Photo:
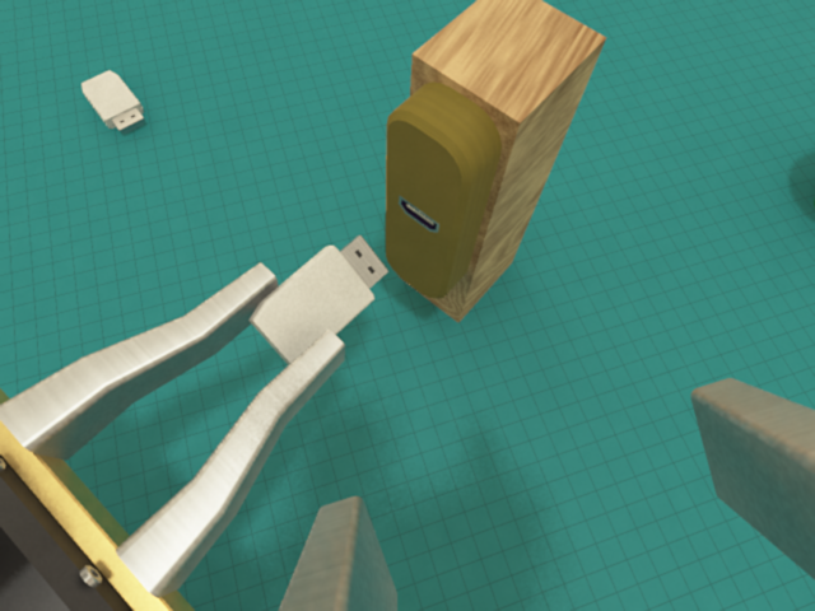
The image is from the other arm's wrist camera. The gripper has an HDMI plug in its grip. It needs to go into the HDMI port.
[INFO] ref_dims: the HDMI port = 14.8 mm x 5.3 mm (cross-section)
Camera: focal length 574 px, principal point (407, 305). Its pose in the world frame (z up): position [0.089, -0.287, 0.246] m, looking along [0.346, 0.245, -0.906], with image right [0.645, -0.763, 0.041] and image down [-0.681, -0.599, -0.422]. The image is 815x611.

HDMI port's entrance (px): (418, 216)
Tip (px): (372, 253)
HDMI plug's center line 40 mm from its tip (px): (272, 341)
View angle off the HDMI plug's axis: 69.6°
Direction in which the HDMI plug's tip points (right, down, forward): [0.68, -0.65, 0.33]
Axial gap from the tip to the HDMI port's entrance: 22.6 mm

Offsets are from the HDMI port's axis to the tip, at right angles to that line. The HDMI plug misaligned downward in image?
No

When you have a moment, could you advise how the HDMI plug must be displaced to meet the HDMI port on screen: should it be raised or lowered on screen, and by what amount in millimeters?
Lowered, 1.7 mm

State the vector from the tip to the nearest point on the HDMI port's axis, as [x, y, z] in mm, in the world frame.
[0.0, 0.0, -4.8]

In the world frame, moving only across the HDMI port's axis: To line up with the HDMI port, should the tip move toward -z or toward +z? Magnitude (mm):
-z, 4.8 mm

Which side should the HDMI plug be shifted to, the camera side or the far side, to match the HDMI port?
The far side, 4.5 mm.

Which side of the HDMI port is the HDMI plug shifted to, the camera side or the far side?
The camera side, 4.5 mm.

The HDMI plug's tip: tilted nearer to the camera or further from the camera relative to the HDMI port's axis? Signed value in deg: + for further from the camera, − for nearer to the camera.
-1.1

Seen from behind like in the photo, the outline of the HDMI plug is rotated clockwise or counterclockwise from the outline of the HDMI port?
clockwise

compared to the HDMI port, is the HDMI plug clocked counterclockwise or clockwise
clockwise
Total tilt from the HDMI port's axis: 2.9°
